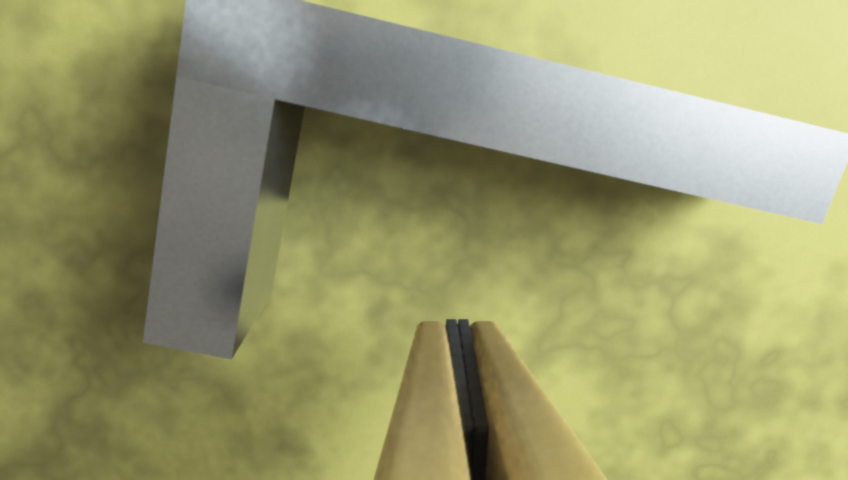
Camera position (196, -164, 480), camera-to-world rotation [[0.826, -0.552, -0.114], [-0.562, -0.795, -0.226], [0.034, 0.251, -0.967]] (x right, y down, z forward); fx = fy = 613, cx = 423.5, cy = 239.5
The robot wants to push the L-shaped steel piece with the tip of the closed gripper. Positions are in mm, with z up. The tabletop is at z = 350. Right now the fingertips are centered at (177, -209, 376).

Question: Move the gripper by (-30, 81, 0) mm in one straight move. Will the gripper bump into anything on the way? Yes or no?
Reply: Yes

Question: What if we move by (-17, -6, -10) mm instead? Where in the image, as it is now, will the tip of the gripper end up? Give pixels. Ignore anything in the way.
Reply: (399, 396)

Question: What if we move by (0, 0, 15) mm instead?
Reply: (463, 390)

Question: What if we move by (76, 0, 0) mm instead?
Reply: (828, 112)
